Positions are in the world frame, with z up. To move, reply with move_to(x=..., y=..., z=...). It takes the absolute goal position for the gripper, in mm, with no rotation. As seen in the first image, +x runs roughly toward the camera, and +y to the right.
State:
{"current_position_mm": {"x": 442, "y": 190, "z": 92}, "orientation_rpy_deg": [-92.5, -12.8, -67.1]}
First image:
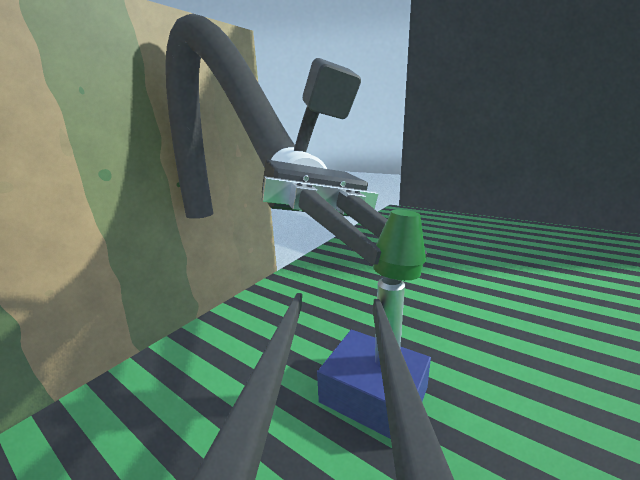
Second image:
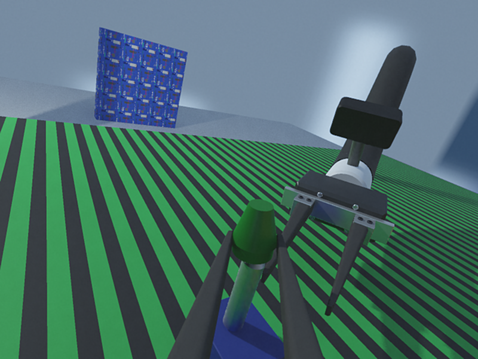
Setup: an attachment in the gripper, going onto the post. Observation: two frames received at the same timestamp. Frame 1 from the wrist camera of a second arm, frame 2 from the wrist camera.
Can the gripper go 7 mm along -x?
move_to(x=435, y=190, z=92)
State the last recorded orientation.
[-92.5, -12.8, -67.1]
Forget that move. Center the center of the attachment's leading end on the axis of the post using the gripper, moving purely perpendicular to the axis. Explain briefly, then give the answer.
Now at {"x": 442, "y": 190, "z": 92}
Move by {"x": 2, "y": -3, "z": 0}
x: 442 + 2 = 444
y: 190 - 3 = 187
z: 92 + 0 = 92
Final answer: move_to(x=444, y=187, z=92)
